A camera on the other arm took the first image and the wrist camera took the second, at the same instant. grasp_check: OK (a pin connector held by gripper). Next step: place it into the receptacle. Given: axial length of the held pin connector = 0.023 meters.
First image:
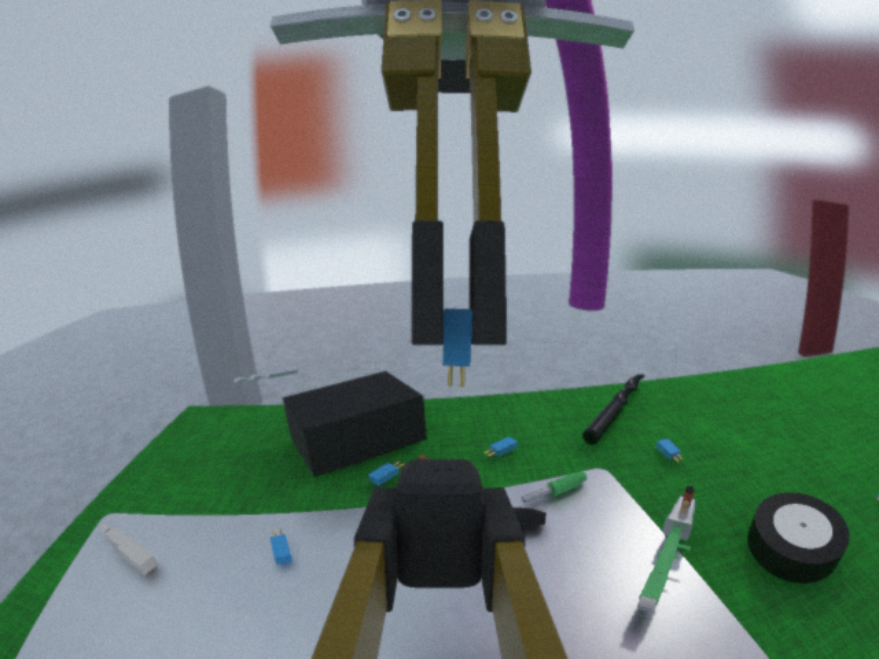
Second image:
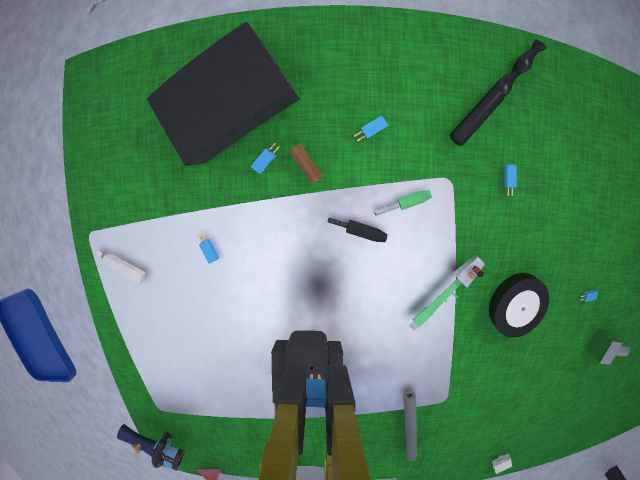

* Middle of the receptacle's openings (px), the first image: (442, 469)
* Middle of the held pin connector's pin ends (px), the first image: (456, 386)
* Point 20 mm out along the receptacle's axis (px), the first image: (442, 401)
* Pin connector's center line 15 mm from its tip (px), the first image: (457, 335)
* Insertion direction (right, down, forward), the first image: [0.00, 1.00, -0.05]
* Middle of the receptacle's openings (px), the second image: (308, 368)
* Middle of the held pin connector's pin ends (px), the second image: (315, 375)
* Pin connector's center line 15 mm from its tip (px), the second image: (315, 393)
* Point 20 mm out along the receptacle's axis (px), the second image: (306, 382)
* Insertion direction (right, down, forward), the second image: [-0.01, 0.05, 1.00]
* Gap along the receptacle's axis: 24 mm
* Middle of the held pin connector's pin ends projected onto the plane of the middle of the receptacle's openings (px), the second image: (315, 359)
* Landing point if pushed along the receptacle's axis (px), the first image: (455, 464)

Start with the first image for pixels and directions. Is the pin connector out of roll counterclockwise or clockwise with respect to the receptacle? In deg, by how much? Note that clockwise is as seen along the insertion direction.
Unclear from this view: somewhere between 9 degrees clockwise and 19 degrees counterclockwise. I'd look again from closer, or from another side.

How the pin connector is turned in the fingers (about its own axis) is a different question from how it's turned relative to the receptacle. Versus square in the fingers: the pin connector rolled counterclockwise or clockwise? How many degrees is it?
Can't tell exactly from this view: somewhere between 9 degrees clockwise and 19 degrees counterclockwise. I'd look again from closer, or from another side.

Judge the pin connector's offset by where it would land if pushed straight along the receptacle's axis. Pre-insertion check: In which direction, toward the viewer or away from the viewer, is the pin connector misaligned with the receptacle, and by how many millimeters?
Away from the viewer, 5 mm

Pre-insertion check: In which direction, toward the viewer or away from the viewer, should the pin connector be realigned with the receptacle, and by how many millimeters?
Toward the viewer, 5 mm

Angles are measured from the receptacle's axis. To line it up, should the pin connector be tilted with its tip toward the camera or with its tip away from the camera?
Tilt it 9° with its tip toward the camera.

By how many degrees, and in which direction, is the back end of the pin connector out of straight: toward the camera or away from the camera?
9°, toward the camera

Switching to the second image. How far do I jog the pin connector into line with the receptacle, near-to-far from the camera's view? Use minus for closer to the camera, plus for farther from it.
+5 mm
